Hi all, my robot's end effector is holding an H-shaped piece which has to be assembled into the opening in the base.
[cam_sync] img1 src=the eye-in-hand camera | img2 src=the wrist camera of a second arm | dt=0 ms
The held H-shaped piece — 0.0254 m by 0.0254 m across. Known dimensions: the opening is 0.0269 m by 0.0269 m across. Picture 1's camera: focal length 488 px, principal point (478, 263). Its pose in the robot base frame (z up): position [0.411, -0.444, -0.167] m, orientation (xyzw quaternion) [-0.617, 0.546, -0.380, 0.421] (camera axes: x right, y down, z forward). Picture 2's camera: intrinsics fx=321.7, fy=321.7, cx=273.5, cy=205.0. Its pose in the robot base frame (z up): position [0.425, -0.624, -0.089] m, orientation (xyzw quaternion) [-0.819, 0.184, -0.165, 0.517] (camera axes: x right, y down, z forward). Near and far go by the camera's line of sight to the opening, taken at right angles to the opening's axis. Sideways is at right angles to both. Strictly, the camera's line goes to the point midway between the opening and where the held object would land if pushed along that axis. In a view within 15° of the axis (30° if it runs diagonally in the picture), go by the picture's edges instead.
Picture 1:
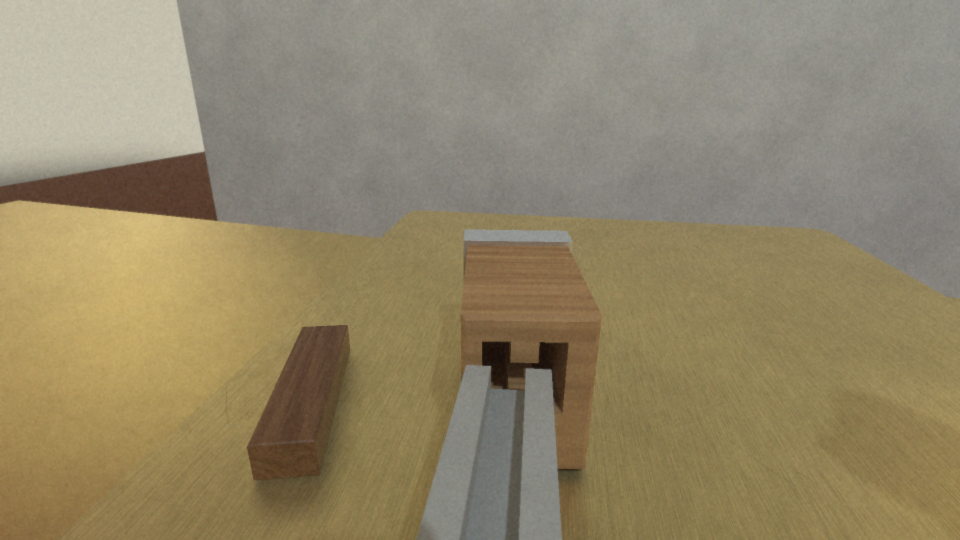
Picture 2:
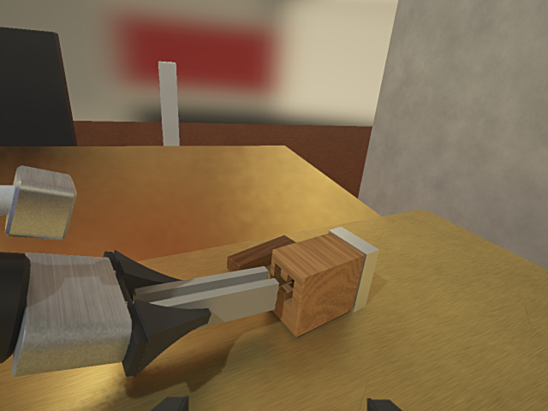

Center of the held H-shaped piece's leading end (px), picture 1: (507, 402)
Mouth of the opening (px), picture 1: (523, 378)
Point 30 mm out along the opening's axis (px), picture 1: (531, 444)
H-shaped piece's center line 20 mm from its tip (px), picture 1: (503, 443)
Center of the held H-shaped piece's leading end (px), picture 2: (270, 287)
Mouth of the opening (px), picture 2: (282, 284)
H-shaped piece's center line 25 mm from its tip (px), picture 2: (243, 293)
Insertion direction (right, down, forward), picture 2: [0.83, -0.17, 0.54]
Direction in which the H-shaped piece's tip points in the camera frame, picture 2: [0.87, -0.06, 0.49]
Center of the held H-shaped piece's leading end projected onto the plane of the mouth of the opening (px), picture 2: (278, 284)
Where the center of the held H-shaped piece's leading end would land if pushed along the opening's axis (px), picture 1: (506, 386)
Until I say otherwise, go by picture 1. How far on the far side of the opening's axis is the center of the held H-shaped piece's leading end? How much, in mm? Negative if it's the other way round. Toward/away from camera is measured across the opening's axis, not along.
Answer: 2.4
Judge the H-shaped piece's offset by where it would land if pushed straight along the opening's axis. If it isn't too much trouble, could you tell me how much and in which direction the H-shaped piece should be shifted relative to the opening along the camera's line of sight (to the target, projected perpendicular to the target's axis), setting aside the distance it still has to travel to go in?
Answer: 2.4 mm toward the camera
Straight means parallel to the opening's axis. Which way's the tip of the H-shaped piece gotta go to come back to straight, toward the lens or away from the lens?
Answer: Toward
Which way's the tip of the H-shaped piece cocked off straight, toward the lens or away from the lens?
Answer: Away
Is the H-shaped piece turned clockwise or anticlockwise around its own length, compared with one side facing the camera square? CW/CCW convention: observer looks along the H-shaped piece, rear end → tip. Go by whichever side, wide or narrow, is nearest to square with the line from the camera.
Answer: Anticlockwise
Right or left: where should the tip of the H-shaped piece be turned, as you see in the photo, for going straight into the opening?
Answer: left
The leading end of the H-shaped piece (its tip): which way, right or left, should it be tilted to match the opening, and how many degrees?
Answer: Left, 5°
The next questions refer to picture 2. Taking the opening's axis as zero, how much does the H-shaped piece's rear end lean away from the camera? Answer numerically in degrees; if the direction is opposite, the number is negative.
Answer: 1
